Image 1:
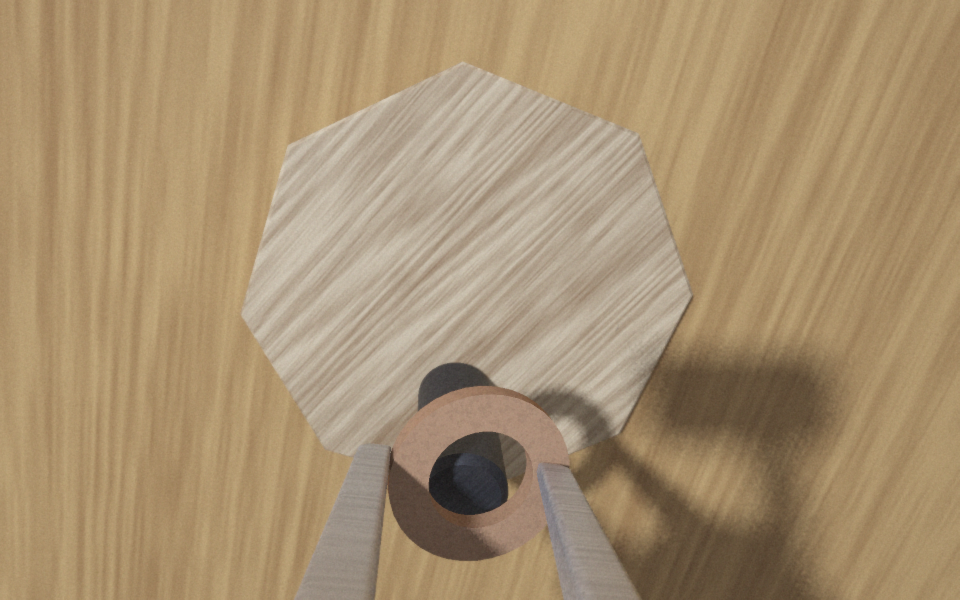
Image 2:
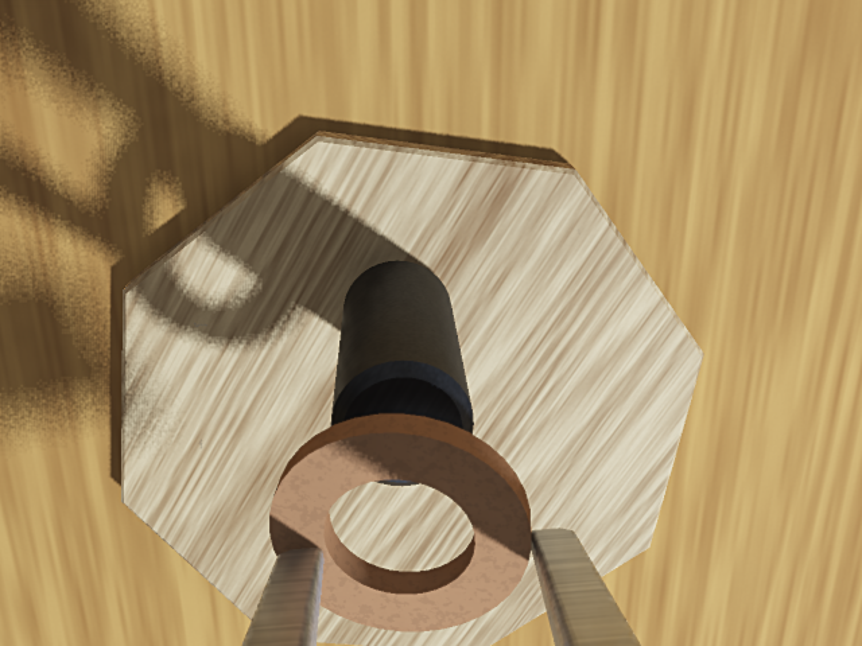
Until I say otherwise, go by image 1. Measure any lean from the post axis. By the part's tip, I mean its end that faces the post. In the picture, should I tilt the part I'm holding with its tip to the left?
No

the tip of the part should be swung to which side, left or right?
right

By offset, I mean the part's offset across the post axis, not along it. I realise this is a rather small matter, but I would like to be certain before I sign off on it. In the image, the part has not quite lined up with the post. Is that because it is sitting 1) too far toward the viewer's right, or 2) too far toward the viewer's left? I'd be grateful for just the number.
1

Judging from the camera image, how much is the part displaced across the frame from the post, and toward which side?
4.0 mm toward the right

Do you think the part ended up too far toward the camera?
Yes

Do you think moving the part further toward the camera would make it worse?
Yes

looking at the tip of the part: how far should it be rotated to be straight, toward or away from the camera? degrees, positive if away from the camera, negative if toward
-4°
